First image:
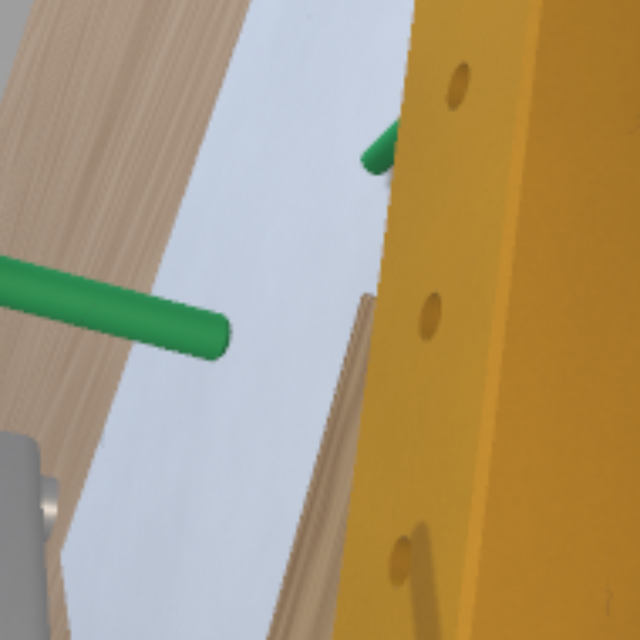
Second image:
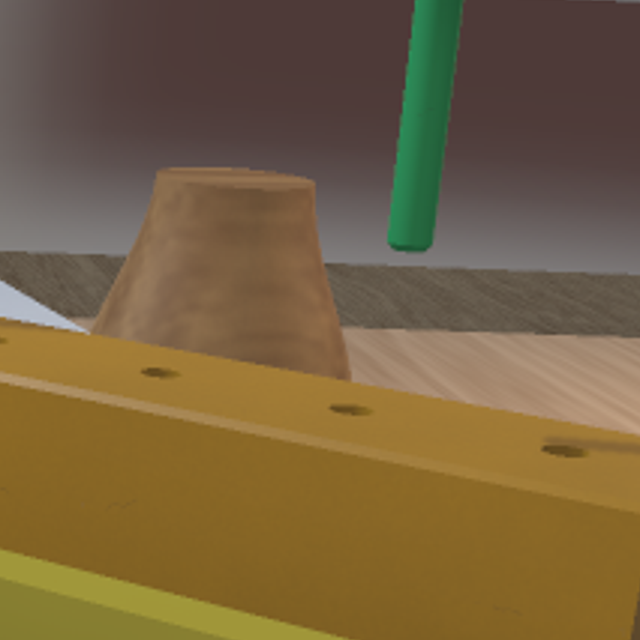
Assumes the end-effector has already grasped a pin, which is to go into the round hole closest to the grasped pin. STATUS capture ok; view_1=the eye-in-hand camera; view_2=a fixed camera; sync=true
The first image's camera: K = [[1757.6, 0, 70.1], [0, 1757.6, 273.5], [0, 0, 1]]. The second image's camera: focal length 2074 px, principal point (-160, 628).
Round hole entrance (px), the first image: (430, 317)
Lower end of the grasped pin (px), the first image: (224, 339)
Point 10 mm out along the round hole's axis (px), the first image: (339, 296)
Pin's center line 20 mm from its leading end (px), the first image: (39, 290)
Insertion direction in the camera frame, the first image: [0.96, 0.21, 0.20]
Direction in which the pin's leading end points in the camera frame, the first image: [0.94, 0.25, 0.23]
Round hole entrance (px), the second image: (351, 409)
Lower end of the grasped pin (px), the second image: (408, 250)
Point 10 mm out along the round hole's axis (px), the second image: (363, 325)
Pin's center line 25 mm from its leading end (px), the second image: (437, 14)
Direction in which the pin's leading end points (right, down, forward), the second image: [-0.04, 0.96, 0.29]
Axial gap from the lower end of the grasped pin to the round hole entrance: 19.9 mm
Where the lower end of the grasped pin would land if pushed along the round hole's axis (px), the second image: (384, 425)
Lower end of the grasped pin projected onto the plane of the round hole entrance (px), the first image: (404, 378)

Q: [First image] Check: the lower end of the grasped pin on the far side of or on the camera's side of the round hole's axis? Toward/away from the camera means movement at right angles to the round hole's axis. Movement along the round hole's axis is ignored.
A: Far side

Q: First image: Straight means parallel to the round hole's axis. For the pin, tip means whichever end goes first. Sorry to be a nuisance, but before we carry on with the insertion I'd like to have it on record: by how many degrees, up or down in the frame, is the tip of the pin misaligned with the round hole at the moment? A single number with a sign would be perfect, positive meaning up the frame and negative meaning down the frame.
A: -3°

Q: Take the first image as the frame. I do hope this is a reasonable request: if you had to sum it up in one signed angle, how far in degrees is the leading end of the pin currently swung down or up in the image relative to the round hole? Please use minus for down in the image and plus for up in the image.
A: -3°

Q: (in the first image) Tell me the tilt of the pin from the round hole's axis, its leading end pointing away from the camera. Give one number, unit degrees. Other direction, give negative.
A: 2

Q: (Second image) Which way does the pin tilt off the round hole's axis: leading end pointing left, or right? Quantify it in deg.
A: Right, 1°
